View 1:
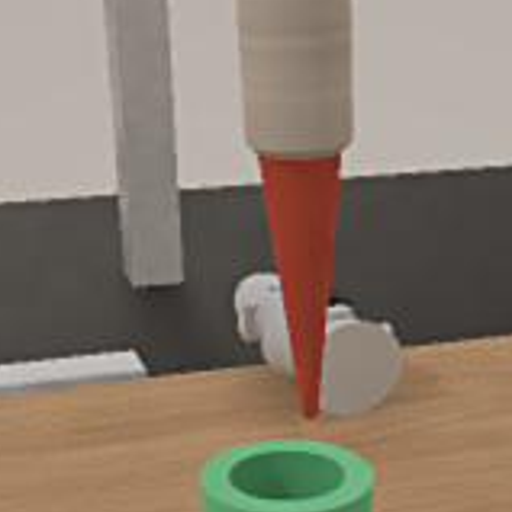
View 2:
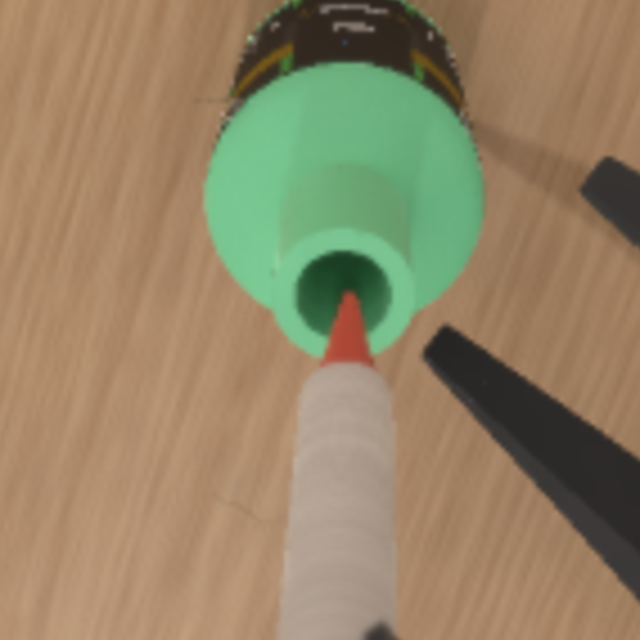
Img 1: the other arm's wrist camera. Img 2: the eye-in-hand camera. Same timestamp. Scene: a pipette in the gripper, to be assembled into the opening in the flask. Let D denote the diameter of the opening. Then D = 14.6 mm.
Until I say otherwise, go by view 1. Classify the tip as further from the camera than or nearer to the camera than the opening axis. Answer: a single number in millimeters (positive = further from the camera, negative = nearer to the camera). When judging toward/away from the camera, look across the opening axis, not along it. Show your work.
View 1: tip at (310, 415), opening at (287, 474)
View 2: tip at (350, 298), opening at (343, 295)
Let g be the gap along the axis, d the offset away from view 1's camera, and s the offset to the right in view 1
s ≈ 2.9 mm
In view 1 it looks 7.1 mm out along the axis: 0.9 g + 0.43 d = 7.1
In view 2 it looks 1.0 mm across the axis (right is positive): -0.82 d + 0.57 s = 1.0
Solving: g = 7.5 mm, d = 0.8 mm
Final answer: 0.8
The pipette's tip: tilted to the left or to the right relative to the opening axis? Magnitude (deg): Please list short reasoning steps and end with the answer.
Tip at (310, 415)
30 mm back along its center line: (299, 159)
If it were straight, that would be at (310, 158)
The difference has a component of 10.1 px to the left
At about 9.24 px/mm, that's 10.1 / 9.24 = 1.1 mm
Its tail end leans asin(1.1 / 30) = 2° that way, so its tip points to the right
Final answer: right, 2°
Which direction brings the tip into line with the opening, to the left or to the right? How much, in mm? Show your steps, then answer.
Tip at (310, 415), opening at (287, 474)
Gap along the axis ≈ 7.6 mm
Pushed straight in, it lands at (310, 472)
Its miss has a component of 23.1 px to the right
Scale that way ≈ 8.07 px/mm
Offset = 23.1 / 8.07 = 2.9 mm
Final answer: left, 2.9 mm
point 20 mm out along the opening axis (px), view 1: (285, 318)
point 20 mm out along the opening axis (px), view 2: (341, 350)
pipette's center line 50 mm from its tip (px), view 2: (343, 477)
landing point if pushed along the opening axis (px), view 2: (350, 278)
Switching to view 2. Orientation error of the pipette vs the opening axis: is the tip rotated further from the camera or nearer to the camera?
nearer
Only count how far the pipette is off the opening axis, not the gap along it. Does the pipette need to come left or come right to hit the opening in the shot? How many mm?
Left, 1.1 mm
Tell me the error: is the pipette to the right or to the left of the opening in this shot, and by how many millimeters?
To the right, 1.1 millimeters
